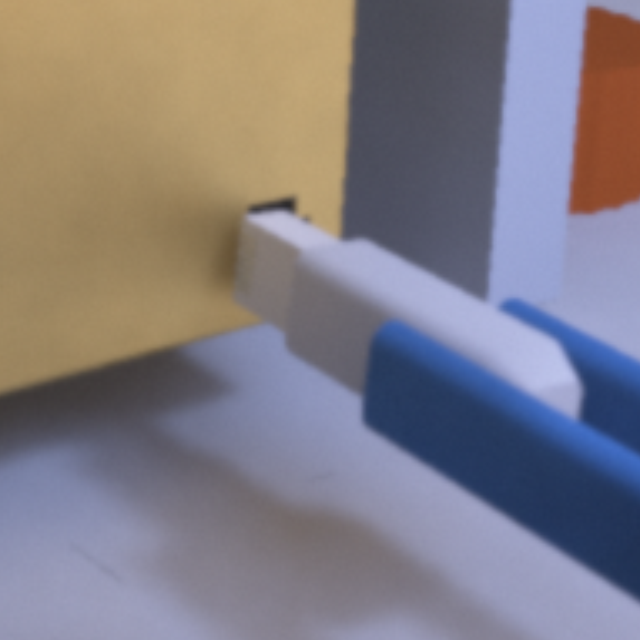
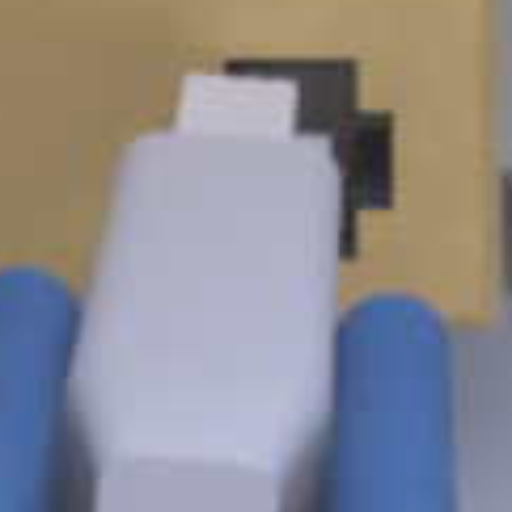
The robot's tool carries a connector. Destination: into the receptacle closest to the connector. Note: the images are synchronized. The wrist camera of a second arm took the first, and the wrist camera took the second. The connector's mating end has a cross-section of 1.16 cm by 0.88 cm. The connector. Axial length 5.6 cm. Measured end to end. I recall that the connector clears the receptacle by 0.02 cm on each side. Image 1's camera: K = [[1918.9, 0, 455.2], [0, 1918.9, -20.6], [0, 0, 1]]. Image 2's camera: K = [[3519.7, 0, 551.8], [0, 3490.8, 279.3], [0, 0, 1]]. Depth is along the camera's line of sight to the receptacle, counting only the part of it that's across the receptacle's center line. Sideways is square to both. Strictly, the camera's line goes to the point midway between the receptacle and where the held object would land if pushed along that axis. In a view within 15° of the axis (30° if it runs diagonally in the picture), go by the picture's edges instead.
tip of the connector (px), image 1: [257, 255]
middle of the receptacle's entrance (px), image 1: [270, 246]
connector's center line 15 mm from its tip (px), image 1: [326, 295]
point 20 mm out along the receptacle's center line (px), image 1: [363, 299]
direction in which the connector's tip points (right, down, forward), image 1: [-0.65, -0.23, 0.73]
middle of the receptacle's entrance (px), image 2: [292, 160]
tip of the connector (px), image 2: [235, 167]
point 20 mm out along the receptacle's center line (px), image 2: [282, 273]
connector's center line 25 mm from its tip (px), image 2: [216, 313]
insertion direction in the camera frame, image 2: [-0.04, -0.35, 0.94]
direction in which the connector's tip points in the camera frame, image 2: [-0.04, -0.35, 0.94]
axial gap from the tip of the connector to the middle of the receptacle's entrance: 1.8 mm
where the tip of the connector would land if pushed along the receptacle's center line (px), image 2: [237, 158]
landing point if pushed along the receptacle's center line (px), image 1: [249, 250]

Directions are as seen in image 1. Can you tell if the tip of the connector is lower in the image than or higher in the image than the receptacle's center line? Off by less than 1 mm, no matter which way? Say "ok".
lower

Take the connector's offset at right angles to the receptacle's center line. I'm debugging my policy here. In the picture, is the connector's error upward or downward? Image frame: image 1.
Downward

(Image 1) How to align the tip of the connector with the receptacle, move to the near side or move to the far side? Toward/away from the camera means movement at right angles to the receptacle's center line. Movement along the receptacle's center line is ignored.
far side

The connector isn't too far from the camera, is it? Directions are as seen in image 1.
No, it isn't.

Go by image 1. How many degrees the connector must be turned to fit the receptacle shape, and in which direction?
5° counterclockwise

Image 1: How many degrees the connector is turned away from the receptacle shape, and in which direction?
5° clockwise
